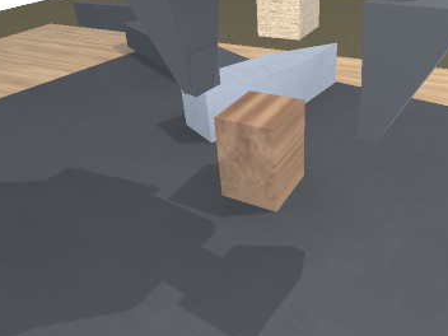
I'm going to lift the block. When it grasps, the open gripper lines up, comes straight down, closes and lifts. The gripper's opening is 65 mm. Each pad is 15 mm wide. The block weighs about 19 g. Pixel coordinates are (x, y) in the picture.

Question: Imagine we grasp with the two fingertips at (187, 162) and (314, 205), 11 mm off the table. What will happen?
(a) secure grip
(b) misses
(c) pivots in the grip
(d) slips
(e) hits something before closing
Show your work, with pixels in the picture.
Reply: Way in: clear.
The fingers overlap it by 29 mm from their tips.
Width at the pads: 27 mm
Once gripped, the pads press on it head-on.
Weight: about 19 g
Center of mass: (262, 148), 13 mm horizontally from the middle of where it's gripped
The pads can hold that.
Answer: a
